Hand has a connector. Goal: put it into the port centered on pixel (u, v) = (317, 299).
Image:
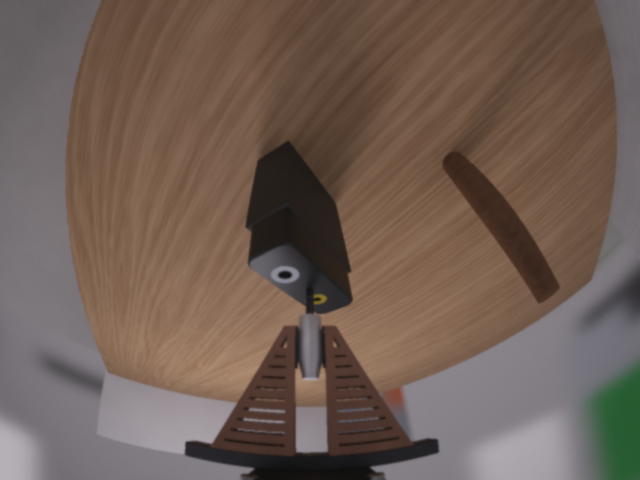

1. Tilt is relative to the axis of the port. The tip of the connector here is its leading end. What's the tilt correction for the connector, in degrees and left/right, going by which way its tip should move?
4.3° left
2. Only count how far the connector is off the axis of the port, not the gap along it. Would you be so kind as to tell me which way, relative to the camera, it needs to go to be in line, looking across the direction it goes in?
Away from the camera
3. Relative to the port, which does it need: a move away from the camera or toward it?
away
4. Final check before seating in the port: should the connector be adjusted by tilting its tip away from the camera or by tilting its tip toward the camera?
It should be adjusted by tilting its tip 3.6° away from the camera.
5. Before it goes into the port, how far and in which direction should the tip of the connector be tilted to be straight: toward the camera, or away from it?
3.6° away from the camera
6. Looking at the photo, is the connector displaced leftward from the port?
Yes
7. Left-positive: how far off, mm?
2.9 mm
